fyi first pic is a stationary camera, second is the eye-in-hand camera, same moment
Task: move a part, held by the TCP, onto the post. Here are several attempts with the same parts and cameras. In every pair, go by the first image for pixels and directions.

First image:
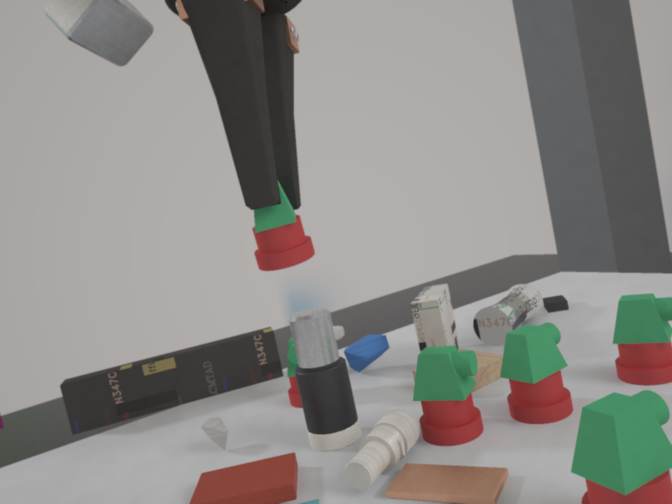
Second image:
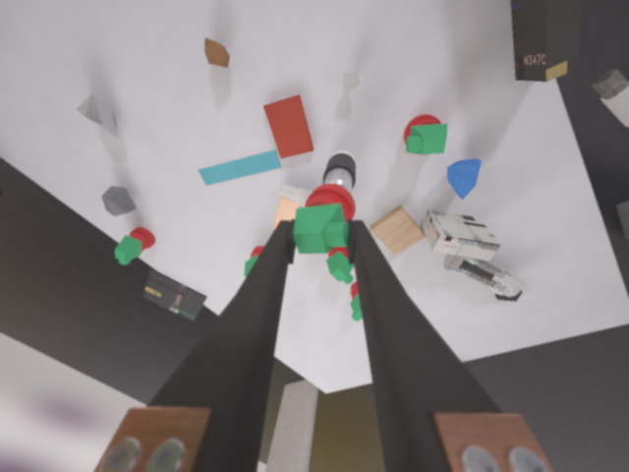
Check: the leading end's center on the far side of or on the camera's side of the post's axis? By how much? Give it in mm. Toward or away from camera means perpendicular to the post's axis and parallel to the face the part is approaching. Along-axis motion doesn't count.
far side, 0.7 mm
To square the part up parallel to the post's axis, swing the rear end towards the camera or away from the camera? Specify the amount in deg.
away, 9 deg
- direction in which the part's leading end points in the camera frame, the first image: [0.25, 0.94, 0.25]

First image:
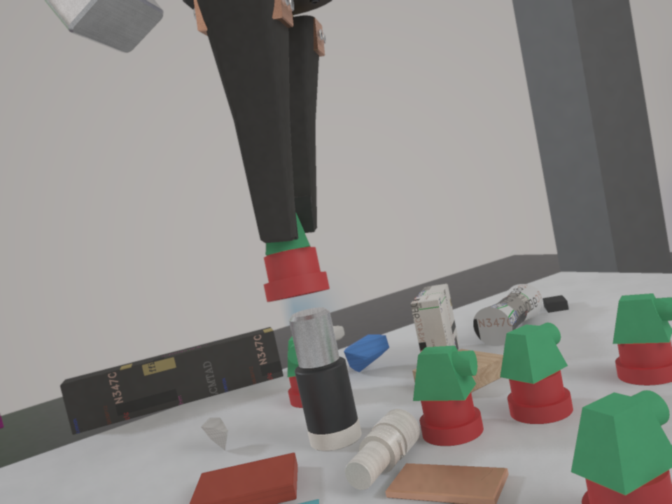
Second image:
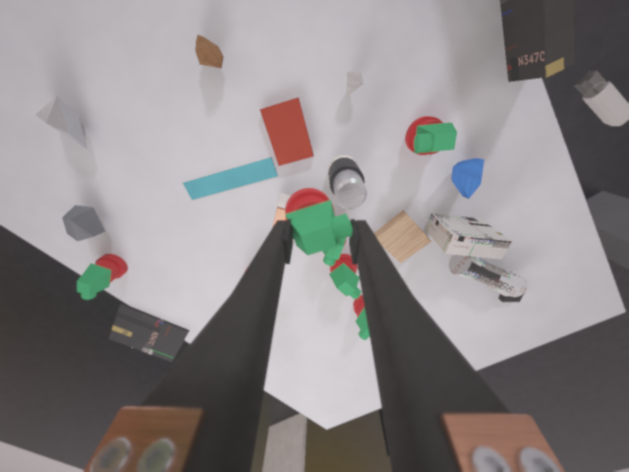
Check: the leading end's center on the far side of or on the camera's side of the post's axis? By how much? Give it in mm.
camera's side, 30.3 mm
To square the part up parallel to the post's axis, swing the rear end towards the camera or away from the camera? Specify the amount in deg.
towards, 10 deg
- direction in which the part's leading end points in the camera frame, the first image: [0.21, 0.97, -0.08]

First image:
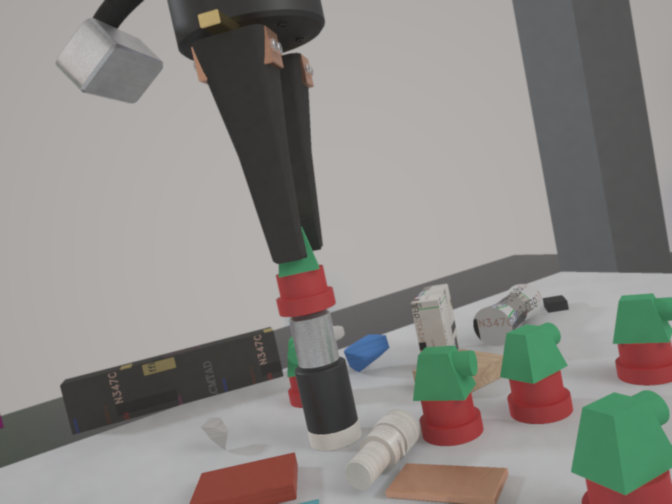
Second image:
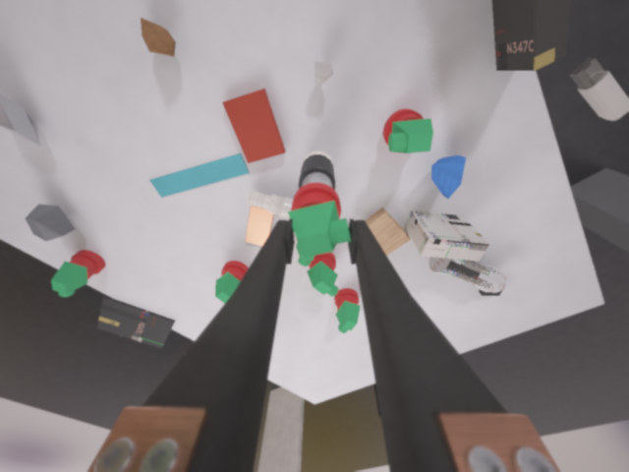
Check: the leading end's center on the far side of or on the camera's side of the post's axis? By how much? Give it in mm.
0.0 mm
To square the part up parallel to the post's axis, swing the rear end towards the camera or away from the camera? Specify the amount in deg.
0 deg
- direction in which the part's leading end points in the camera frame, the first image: [0.21, 0.97, 0.09]

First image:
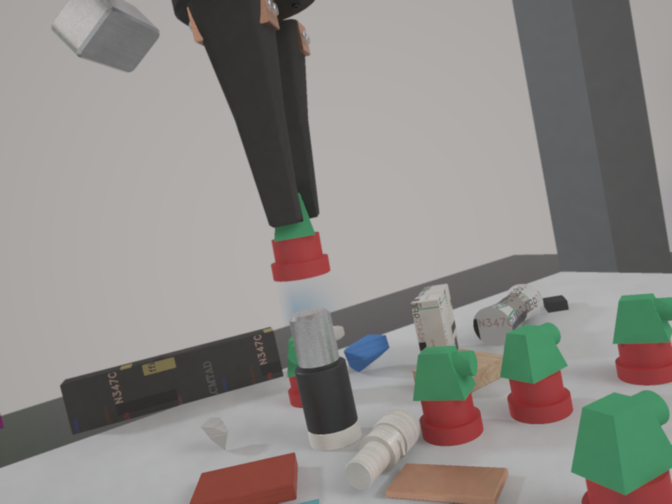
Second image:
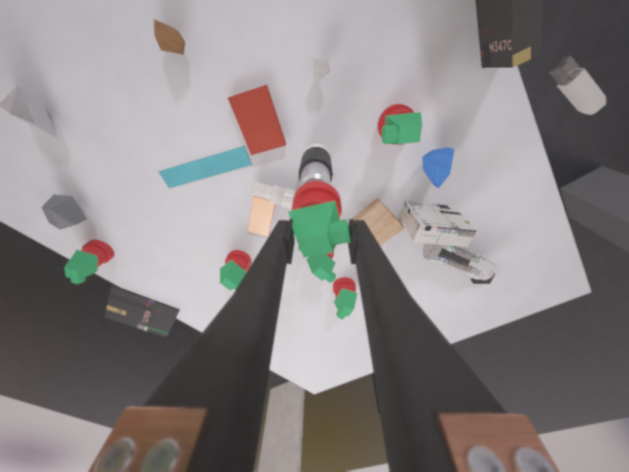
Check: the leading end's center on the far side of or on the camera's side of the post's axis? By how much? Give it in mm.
far side, 1.7 mm
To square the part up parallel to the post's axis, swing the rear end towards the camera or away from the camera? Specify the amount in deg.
away, 1 deg
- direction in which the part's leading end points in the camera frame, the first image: [0.17, 0.98, 0.11]

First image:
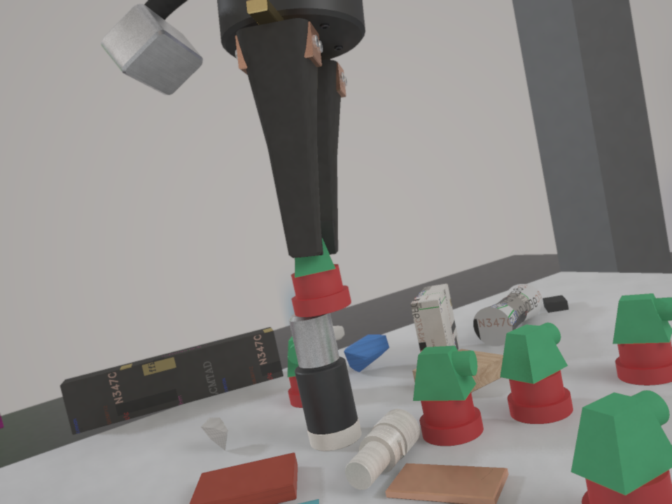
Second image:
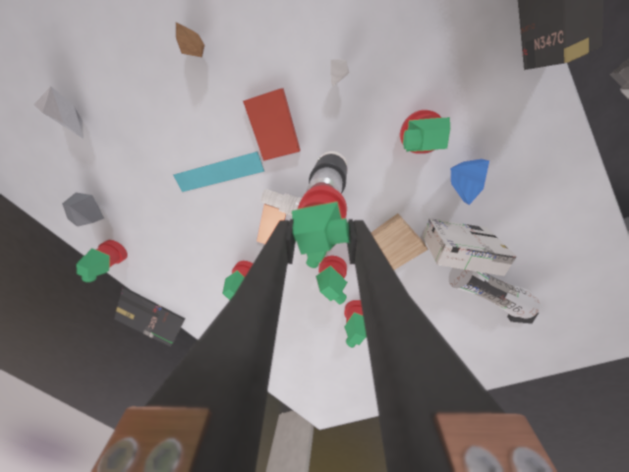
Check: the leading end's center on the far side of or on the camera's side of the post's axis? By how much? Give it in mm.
camera's side, 1.8 mm
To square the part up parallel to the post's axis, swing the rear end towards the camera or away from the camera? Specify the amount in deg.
away, 1 deg
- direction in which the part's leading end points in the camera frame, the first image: [0.21, 0.97, 0.11]

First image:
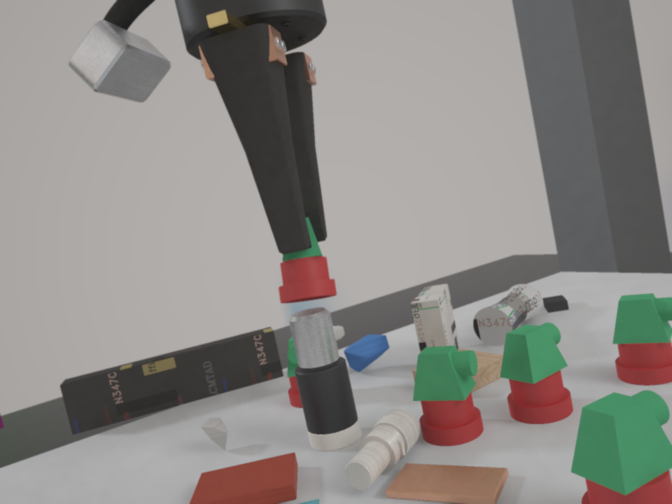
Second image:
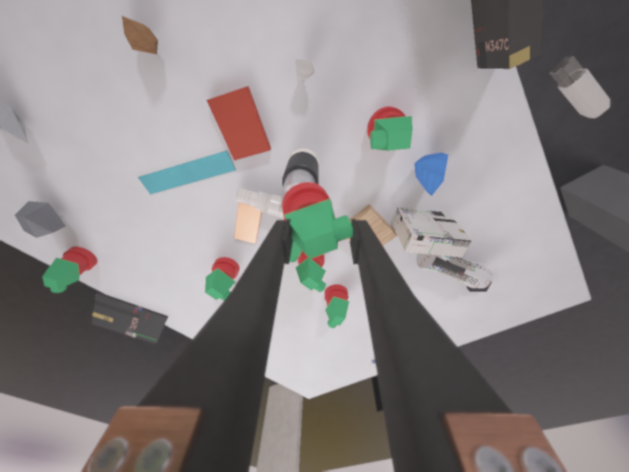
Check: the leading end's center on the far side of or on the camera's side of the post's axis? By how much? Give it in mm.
far side, 5.9 mm
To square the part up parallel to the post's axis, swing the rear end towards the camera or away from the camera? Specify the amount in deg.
towards, 12 deg
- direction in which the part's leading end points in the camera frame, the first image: [0.14, 0.98, -0.14]
